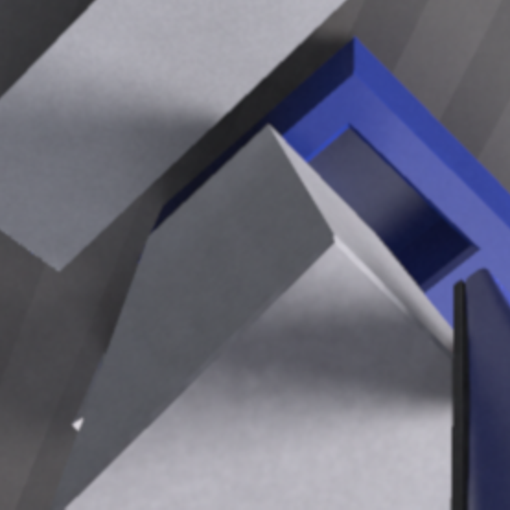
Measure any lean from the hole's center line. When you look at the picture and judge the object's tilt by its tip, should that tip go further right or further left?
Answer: The tip should go further right.
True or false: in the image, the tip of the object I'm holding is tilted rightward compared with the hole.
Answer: False
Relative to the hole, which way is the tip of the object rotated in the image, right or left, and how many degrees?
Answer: Left, 7.4 degrees
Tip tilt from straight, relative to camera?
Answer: 19.9° away from the camera.
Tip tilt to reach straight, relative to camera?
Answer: 19.9° toward the camera.
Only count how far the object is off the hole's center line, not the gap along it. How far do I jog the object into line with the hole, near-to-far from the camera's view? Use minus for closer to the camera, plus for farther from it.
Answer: +6.7 mm
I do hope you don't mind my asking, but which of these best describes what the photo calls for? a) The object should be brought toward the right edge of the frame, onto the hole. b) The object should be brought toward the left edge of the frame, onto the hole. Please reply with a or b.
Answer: a
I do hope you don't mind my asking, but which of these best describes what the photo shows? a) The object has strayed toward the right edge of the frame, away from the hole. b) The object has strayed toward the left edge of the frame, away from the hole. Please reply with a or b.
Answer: b
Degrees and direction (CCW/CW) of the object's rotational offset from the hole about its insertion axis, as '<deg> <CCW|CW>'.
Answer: 1.7 CW
